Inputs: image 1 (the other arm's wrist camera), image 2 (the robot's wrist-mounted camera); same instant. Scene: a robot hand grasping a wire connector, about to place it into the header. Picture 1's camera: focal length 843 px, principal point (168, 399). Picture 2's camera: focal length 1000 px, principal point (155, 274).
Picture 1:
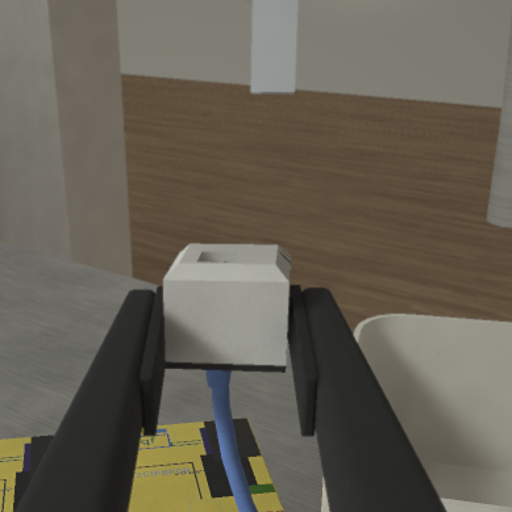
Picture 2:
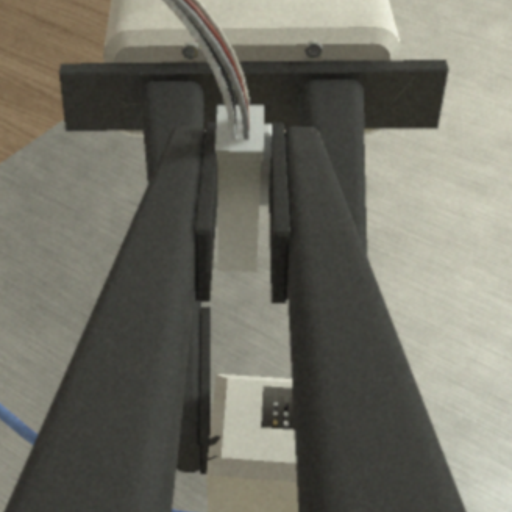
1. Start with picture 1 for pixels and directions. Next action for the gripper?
Roll the wire connector 2.2° clockwise, as seen from its tail end. Shift the wire connector 8 mm left and 13 mm away from the camera. Then guide it straight in.
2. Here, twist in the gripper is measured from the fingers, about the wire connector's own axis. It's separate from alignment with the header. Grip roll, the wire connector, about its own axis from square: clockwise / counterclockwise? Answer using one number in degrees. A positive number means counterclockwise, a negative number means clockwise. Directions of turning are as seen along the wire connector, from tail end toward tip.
0.0
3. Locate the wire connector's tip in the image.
(272, 93)
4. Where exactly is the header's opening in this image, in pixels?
(219, 256)
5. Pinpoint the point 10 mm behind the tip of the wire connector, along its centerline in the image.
(274, 21)
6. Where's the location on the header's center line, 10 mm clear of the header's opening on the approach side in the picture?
(219, 200)
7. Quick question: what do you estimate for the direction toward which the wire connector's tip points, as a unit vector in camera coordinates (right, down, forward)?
[0.02, 0.93, 0.37]
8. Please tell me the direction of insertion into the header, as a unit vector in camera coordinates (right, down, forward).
[0.02, 0.93, 0.37]
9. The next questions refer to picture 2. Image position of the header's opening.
(281, 407)
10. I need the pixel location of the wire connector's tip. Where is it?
(237, 253)
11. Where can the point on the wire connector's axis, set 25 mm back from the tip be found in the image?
(239, 146)
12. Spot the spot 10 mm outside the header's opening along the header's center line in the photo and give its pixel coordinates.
(283, 377)
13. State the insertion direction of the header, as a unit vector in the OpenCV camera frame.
[0.05, 0.64, 0.77]
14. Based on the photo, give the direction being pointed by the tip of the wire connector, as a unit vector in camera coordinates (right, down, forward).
[0.05, 0.64, 0.77]
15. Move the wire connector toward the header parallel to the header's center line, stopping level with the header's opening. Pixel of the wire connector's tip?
(235, 349)
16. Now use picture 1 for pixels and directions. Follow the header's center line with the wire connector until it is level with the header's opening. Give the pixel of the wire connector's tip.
(267, 273)
